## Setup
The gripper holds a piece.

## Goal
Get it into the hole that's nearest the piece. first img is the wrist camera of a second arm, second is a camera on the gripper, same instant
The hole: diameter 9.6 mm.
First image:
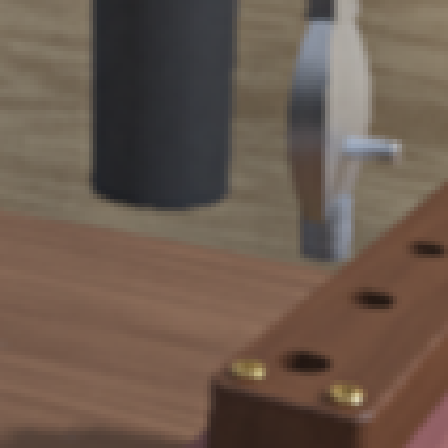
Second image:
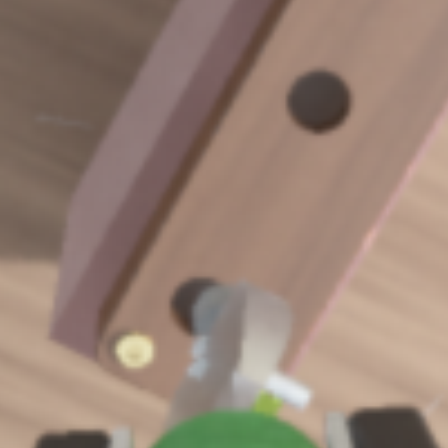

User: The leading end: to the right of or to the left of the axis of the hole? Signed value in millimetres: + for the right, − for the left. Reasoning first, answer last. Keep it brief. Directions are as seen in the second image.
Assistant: Leading end at (224, 311), hole at (201, 307)
Gap along the axis ≈ 17.4 mm
Pushed straight in, it lands at (219, 273)
Its miss has a component of 22.1 px to the right
Scale that way ≈ 6.68 px/mm
Offset = 22.1 / 6.68 = 3.3 mm
=> 3.3
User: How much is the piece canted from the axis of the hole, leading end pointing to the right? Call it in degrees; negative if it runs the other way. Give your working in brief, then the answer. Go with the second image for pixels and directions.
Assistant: Leading end at (224, 311)
30 mm back along its center line: (228, 389)
If it were straight, that would be at (235, 392)
The difference has a component of 6.8 px to the left
At about 8.19 px/mm, that's 6.8 / 8.19 = 0.8 mm
Its rear end leans asin(0.8 / 30) = 2° that way, so its leading end points to the right
=> 2
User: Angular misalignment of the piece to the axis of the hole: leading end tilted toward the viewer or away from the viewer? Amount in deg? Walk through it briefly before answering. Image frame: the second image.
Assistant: If it were straight, the piece would be seen about 19° from end-on
It's seen about 18° from end-on
Its rear end leans 19 - 18 = 1° toward the viewer, so its leading end points away from the viewer
=> 1° away
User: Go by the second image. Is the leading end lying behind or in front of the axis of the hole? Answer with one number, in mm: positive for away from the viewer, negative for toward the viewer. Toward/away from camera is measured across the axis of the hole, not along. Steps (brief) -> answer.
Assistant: The second image: leading end at (224, 311), hole at (201, 307)
The first image: leading end at (323, 253), hole at (303, 362)
Let g be the gap along the axis, d the offset away from the second image's camera, and s the offset to the right in the second image
s ≈ 3.3 mm
In the second image it looks 0.9 mm out along the axis: 0.33 g + 0.94 d - 0.02 s = 0.9
In the first image it looks 18.2 mm out along the axis: 0.92 g - 0.37 d + 0.11 s = 18.2
Solving: g = 17.4 mm, d = -5.1 mm
=> -5.1
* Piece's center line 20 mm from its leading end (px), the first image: (329, 136)
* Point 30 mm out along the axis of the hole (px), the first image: (317, 189)
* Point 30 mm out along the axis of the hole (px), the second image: (208, 380)
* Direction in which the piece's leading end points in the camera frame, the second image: [-0.01, -0.34, 0.94]
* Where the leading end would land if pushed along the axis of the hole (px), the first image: (315, 350)
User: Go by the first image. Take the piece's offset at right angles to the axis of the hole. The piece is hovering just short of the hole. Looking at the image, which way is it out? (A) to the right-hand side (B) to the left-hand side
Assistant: A
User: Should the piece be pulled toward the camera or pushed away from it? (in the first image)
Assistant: pulled
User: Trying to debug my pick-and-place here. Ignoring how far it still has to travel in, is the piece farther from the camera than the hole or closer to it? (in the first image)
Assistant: Farther
